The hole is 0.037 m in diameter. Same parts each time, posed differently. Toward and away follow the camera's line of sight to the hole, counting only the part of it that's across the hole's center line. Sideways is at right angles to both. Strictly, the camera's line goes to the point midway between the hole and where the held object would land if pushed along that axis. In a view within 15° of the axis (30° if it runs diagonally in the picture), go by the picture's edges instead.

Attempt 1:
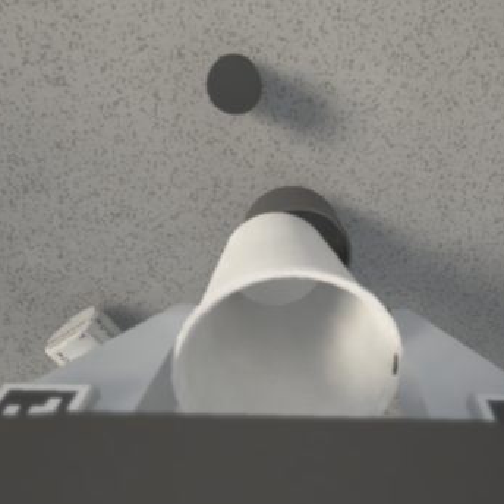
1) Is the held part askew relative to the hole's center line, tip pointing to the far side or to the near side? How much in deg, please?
Near side, 1°

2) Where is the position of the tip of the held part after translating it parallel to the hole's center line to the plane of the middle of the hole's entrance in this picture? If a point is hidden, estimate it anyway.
(273,249)

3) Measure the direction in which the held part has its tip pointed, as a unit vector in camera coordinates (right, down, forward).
[-0.12, -0.43, 0.89]

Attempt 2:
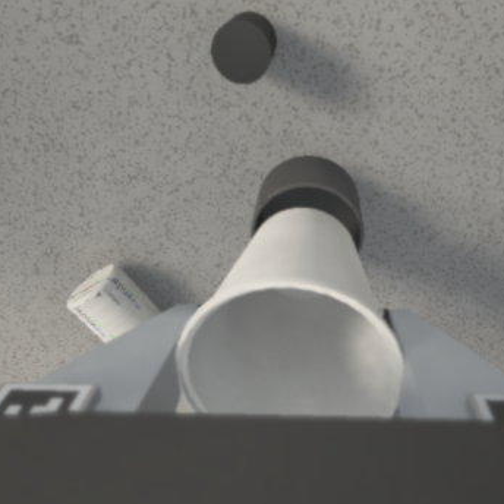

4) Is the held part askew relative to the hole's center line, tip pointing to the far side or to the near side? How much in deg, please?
Far side, 3°

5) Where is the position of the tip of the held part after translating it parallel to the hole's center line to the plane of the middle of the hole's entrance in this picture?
(304,242)

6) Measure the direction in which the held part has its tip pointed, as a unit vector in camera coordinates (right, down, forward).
[0.04, -0.49, 0.87]

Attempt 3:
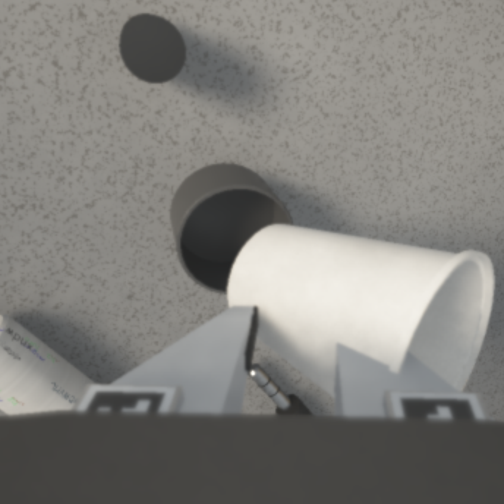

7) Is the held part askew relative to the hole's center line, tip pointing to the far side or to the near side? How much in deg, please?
Near side, 13°

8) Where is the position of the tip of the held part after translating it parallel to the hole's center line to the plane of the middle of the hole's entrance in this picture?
(258,256)

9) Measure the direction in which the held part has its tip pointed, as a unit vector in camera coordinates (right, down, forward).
[-0.76, -0.30, 0.57]
